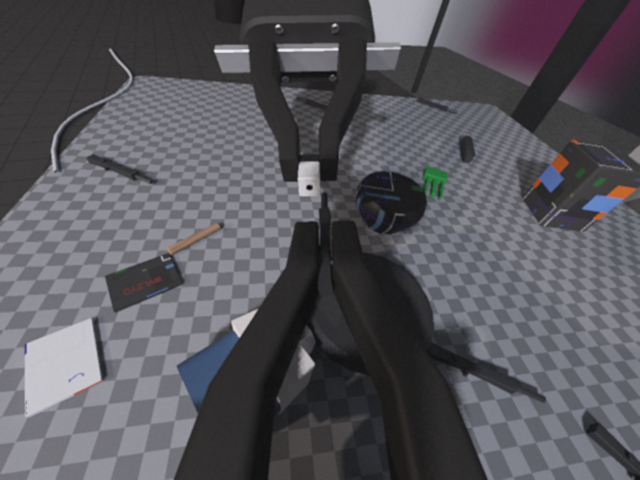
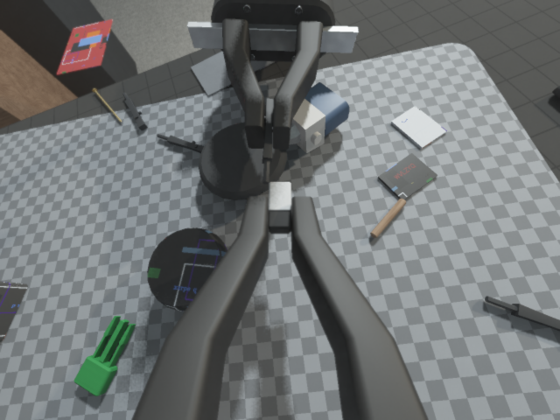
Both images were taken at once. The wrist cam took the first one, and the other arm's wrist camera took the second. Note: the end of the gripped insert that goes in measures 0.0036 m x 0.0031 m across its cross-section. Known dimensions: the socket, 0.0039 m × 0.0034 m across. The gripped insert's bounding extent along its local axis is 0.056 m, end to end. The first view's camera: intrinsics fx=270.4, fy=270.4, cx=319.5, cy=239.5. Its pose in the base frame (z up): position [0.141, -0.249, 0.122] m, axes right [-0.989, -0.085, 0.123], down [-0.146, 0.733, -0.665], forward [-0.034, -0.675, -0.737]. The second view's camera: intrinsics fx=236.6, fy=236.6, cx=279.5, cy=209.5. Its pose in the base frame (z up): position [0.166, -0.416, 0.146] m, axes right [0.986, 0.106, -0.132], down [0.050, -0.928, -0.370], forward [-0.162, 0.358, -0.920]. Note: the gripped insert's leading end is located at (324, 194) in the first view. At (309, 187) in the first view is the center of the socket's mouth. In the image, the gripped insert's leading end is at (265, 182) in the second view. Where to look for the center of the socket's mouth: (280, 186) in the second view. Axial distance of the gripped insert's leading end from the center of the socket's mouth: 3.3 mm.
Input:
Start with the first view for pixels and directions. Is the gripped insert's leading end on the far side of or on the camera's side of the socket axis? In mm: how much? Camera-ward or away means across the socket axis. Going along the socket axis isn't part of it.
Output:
2 mm to the far side
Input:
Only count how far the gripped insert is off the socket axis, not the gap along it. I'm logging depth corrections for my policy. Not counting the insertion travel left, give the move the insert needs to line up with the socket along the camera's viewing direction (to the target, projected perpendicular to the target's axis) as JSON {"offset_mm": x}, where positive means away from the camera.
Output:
{"offset_mm": -2}
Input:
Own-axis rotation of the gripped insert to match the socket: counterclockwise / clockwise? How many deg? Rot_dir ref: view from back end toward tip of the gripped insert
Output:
Unclear from this view: probably between 36.0° clockwise and 5.0° counterclockwise. A closer look or another angle would help.
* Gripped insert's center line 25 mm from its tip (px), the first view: (325, 230)
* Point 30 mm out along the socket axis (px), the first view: (309, 229)
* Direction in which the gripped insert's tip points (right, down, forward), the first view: [0.00, -0.74, 0.67]
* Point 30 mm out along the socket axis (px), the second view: (280, 138)
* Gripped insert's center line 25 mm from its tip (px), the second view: (267, 144)
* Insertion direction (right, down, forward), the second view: [0.00, 0.94, -0.35]
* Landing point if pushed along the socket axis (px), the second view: (265, 188)
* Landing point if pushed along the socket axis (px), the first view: (324, 190)
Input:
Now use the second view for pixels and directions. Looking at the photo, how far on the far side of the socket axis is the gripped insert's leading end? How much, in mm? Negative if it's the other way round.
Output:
2
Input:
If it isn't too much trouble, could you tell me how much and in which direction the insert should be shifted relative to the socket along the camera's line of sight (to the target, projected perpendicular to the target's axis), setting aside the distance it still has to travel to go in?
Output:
2 mm toward the camera
